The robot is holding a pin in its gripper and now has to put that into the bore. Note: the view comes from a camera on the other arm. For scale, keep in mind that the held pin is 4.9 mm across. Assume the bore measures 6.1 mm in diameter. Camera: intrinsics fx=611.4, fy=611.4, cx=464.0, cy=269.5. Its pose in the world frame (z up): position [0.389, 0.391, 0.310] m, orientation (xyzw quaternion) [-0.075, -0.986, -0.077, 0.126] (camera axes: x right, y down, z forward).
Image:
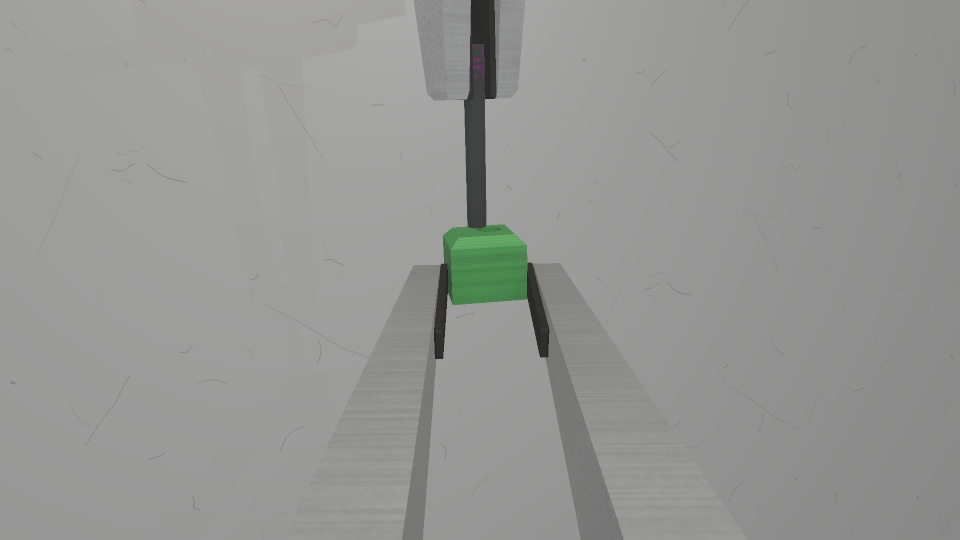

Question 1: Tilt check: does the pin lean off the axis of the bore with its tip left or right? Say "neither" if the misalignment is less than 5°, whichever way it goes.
neither
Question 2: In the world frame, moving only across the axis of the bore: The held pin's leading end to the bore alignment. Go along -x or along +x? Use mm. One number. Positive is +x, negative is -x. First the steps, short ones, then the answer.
Move right ≈ 3.0 mm, along [-0.95, 0.10, 0.29]
Move to the far side ≈ -3.4 mm, along [-0.30, -0.09, -0.95]
x: 3.0 × -0.95 + -3.4 × -0.3 = -1.8 mm
So: -1.8
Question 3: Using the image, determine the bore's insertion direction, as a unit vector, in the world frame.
[0.07, 0.99, -0.11]
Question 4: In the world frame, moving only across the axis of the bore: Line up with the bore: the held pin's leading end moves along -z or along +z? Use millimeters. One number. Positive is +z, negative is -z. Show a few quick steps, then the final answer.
Move right ≈ 3.0 mm, along [-0.95, 0.10, 0.29]
Move to the far side ≈ -3.4 mm, along [-0.30, -0.09, -0.95]
z: 3.0 × 0.29 + -3.4 × -0.95 = 4.1 mm
So: 4.1
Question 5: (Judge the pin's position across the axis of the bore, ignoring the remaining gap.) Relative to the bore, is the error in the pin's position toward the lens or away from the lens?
Away from the lens
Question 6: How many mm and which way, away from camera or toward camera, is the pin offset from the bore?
3.4 mm away from the camera.
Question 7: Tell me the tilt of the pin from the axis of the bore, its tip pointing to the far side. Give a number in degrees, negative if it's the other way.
8
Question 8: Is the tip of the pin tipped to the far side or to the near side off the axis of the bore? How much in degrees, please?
Far side, 8°
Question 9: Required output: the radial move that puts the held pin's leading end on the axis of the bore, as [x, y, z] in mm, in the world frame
[-1.9, 0.6, 4.1]
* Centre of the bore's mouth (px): (489, 229)
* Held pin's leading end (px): (476, 225)
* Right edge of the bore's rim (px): (501, 228)
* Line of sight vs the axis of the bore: 79°
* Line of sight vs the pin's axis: 71°
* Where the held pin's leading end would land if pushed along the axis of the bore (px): (477, 227)
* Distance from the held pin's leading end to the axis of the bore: 4.6 mm
